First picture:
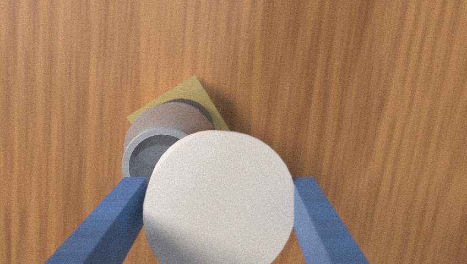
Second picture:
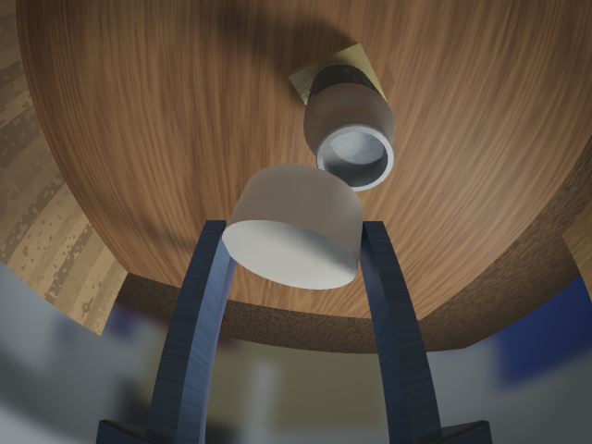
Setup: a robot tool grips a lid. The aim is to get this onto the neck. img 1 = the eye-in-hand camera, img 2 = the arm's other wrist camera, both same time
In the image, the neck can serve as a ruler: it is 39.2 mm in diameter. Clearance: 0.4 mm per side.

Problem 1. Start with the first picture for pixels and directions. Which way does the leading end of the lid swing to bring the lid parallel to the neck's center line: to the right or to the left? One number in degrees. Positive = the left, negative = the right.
-6
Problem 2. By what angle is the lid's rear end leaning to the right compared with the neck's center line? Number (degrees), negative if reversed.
6
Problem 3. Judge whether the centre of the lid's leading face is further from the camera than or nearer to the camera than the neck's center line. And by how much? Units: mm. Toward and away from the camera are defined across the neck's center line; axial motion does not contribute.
nearer, 6.1 mm
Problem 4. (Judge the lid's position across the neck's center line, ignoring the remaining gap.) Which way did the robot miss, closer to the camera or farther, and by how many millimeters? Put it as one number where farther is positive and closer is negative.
-6.1 mm
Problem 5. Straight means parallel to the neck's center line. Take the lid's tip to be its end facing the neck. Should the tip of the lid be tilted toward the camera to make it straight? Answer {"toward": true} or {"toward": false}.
{"toward": true}
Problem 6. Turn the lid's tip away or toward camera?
toward
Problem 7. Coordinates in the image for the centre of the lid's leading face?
[212, 191]
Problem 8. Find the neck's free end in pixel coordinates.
[163, 167]
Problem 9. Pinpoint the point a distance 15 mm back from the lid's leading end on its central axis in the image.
[220, 202]
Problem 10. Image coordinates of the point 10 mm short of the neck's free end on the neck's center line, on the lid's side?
[159, 173]
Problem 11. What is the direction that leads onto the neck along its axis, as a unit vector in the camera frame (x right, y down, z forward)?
[-0.11, -0.14, 0.98]
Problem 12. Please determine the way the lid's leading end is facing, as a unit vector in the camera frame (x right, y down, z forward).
[-0.24, -0.01, 0.97]
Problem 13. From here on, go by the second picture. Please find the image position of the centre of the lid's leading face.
[302, 210]
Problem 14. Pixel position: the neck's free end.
[355, 161]
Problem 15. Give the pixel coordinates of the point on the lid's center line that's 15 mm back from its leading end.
[292, 244]
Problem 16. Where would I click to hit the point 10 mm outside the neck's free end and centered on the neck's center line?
[357, 173]
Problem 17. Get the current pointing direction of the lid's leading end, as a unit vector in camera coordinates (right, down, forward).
[0.24, -0.80, 0.56]
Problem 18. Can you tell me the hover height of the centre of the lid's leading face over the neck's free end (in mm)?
35.9 mm
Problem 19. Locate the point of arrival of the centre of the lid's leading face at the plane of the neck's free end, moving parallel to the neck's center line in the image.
[308, 158]
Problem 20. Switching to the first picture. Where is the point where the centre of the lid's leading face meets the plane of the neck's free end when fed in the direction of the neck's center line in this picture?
[210, 164]
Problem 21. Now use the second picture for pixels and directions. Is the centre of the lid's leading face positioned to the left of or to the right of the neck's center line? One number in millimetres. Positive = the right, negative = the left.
-22.7
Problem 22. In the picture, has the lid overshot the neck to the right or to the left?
It has overshot to the left.
